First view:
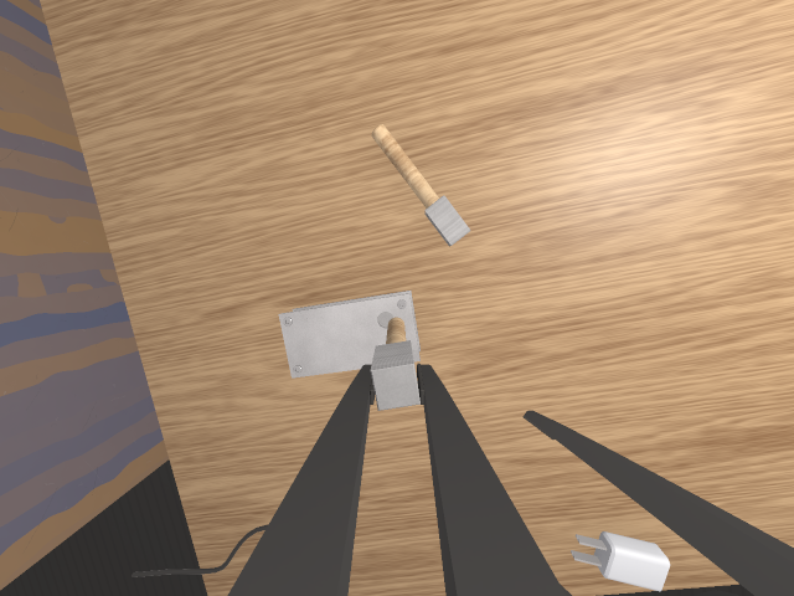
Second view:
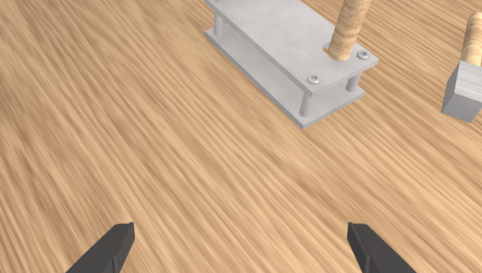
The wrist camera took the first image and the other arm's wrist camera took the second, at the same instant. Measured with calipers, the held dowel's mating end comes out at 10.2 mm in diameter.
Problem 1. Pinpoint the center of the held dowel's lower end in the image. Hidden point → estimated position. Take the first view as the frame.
[396, 325]

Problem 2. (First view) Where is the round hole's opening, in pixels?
[385, 320]

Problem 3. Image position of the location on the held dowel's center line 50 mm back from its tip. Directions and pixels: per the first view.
[396, 352]

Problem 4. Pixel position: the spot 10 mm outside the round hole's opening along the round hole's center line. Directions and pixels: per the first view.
[383, 323]

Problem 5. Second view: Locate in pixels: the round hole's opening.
[332, 48]

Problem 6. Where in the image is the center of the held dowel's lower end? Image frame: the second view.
[338, 54]

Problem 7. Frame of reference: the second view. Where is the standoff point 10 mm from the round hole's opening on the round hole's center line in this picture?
[338, 31]

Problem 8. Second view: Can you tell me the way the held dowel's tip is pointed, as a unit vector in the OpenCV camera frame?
[-0.06, 0.56, 0.82]

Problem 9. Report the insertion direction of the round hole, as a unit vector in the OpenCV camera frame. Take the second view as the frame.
[-0.07, 0.64, 0.77]

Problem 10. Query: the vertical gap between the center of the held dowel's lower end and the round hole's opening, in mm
2.7 mm

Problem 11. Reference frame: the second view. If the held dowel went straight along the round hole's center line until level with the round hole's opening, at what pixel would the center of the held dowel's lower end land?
[336, 58]

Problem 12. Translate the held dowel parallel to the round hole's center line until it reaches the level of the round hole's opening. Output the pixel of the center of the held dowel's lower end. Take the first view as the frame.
[396, 324]

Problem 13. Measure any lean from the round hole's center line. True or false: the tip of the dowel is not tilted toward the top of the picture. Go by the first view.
False

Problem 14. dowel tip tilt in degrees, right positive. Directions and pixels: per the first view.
-5

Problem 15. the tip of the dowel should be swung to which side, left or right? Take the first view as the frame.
right

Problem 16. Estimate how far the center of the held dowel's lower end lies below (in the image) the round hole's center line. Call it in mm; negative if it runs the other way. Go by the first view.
2.6

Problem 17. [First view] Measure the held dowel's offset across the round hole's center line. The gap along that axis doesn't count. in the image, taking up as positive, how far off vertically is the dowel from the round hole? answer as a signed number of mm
-2.6 mm
